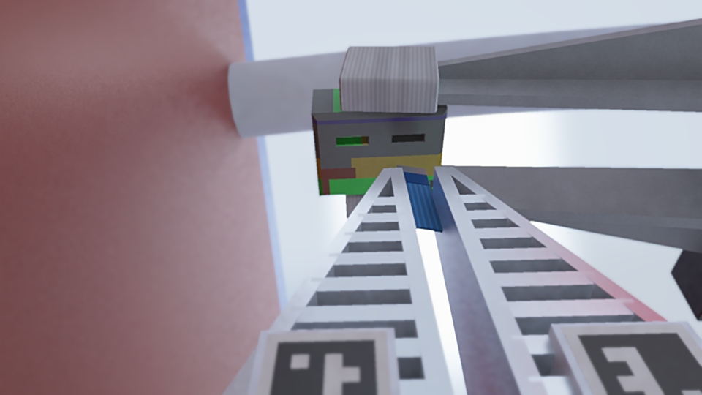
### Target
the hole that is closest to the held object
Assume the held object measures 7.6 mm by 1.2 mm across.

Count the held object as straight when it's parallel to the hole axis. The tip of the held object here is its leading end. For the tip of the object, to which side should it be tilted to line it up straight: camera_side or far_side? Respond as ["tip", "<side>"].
["tip", "camera_side"]

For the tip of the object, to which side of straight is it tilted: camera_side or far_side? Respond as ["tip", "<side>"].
["tip", "far_side"]

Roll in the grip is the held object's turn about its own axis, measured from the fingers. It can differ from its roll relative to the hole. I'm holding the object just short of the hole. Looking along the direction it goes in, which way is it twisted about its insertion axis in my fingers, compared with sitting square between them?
Clockwise

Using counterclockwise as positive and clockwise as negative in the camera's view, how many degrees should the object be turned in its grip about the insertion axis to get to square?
+11°

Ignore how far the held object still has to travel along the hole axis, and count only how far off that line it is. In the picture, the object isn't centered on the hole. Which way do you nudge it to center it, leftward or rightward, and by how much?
Rightward, 1.0 mm

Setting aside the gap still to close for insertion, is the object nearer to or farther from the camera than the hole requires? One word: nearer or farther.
farther

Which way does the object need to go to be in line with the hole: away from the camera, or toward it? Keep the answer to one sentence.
It needs to go toward the camera.

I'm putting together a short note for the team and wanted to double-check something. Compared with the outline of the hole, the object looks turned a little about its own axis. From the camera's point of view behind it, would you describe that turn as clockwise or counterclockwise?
Clockwise
